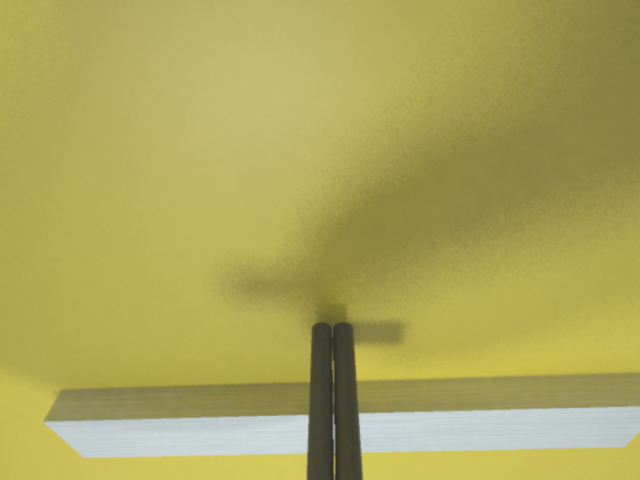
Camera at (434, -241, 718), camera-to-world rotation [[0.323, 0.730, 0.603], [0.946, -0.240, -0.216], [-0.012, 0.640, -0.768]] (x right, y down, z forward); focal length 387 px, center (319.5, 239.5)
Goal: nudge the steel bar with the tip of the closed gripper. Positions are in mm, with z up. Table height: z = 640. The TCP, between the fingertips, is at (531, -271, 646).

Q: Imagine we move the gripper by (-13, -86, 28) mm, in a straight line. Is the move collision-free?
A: Yes.

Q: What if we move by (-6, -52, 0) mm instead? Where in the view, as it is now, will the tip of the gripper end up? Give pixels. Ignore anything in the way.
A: (176, 363)

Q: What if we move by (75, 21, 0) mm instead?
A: (435, 438)

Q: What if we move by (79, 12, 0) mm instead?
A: (414, 444)
